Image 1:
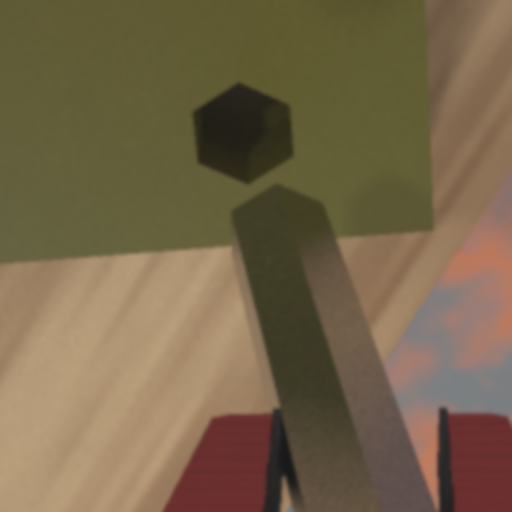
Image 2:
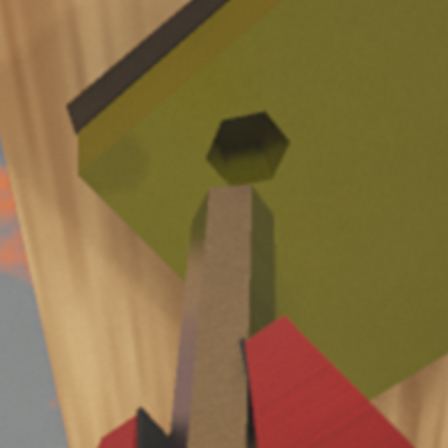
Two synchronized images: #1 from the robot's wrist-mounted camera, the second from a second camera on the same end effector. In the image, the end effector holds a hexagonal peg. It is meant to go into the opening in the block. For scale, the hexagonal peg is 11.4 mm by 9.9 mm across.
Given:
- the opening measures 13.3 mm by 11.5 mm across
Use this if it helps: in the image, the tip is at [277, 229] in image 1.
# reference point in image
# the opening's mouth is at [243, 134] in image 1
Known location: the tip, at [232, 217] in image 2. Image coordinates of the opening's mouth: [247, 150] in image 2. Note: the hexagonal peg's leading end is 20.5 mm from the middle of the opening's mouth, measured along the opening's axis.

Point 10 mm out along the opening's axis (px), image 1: [242, 167]
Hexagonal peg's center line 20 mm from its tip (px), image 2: [228, 302]
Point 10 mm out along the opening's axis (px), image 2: [256, 180]
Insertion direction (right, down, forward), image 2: [-0.02, -0.67, 0.75]
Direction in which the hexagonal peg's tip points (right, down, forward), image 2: [0.12, -0.69, 0.71]
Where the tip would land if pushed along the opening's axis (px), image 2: [217, 151]
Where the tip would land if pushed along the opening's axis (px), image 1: [275, 155]

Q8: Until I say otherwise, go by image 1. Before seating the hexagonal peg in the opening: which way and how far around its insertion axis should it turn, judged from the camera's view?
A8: counterclockwise 3°

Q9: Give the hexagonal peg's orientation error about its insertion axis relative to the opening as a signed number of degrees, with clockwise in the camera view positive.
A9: 3°

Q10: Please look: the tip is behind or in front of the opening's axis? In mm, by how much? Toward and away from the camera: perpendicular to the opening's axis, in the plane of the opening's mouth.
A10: Behind, 2.7 mm

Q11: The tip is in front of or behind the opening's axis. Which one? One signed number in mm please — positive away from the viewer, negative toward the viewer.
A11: 2.7

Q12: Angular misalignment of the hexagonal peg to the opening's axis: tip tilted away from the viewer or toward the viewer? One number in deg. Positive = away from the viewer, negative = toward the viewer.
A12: -3

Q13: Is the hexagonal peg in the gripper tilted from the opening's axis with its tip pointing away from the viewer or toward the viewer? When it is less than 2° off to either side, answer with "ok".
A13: Toward

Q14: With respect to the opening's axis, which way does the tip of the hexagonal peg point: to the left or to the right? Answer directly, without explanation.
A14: Left

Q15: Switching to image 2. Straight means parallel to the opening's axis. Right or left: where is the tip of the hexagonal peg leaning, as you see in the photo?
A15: right

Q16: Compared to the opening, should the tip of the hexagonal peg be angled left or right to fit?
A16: Left.
